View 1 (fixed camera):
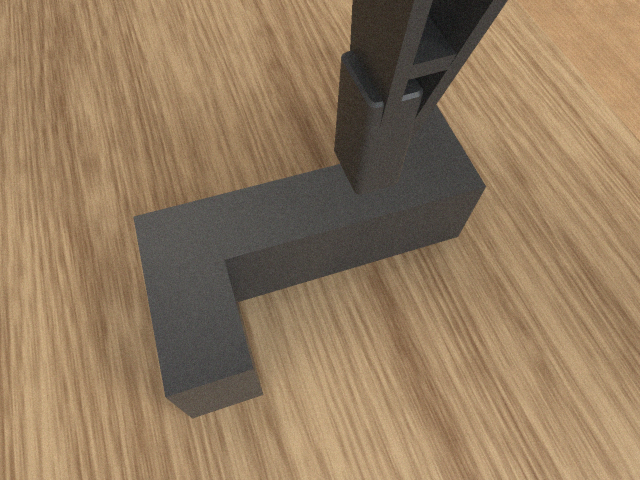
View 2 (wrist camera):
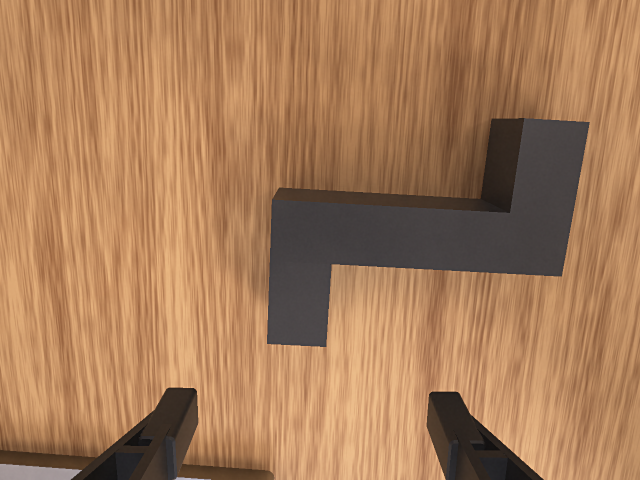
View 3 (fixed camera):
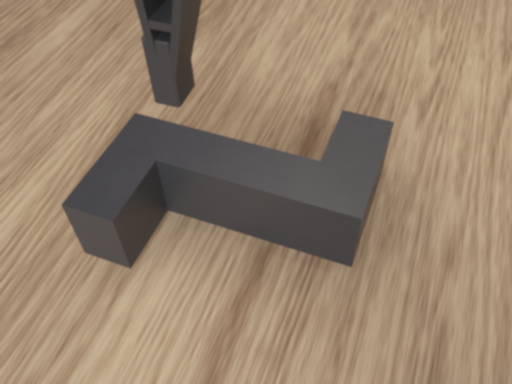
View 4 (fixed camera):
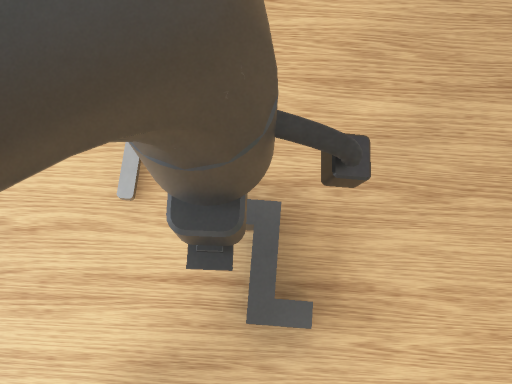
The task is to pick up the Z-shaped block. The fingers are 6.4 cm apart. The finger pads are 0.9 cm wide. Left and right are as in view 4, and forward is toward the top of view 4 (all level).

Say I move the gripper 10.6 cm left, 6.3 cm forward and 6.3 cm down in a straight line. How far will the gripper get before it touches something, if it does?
All the way
